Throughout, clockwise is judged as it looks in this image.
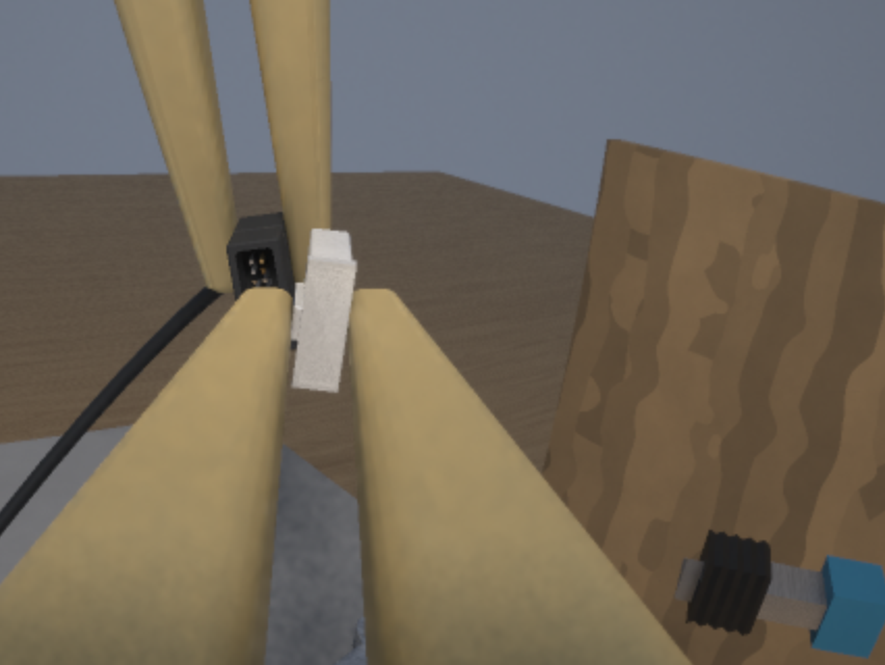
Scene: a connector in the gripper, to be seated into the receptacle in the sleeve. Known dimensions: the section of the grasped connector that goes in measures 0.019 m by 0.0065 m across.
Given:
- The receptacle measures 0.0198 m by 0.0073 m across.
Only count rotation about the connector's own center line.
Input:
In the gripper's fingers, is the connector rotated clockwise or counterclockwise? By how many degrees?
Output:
7° clockwise
